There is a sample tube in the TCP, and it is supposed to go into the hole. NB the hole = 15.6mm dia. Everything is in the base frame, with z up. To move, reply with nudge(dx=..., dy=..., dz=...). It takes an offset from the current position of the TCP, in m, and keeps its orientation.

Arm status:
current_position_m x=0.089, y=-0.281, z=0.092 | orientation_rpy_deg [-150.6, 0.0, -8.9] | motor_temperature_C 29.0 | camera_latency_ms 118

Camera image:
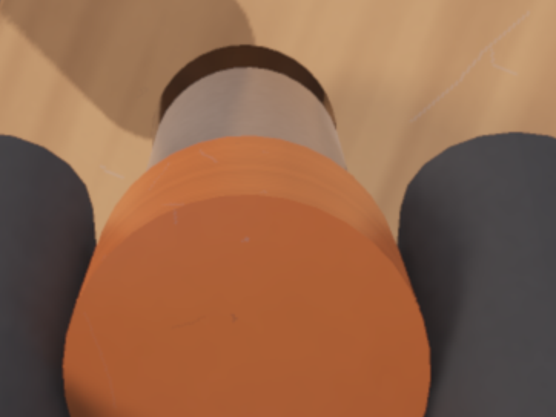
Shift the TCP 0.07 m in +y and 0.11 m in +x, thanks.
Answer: nudge(dx=0.110, dy=0.070, dz=0.000)
